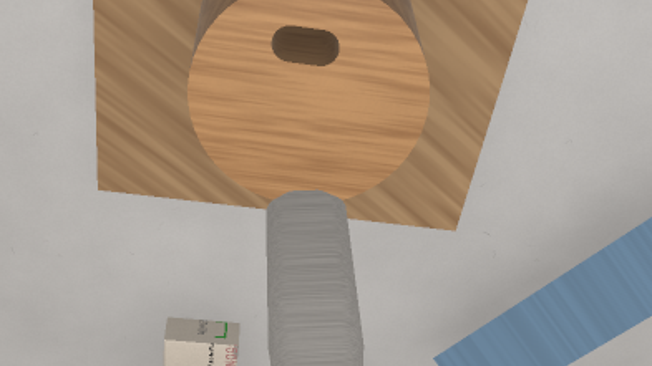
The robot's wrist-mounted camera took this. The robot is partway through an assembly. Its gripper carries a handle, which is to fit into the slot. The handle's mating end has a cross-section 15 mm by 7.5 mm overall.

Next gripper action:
Twist the handle 9° clockwise, as seen from its tail end. Move the handle 1.0 mm right. Then push it straight in.
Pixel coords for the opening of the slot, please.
[305, 46]
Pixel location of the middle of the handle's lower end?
[305, 200]
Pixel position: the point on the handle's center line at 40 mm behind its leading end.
[315, 342]
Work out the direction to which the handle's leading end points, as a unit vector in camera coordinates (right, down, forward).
[-0.05, -0.70, 0.71]
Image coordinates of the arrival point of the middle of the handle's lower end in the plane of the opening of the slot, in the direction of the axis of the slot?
[301, 47]
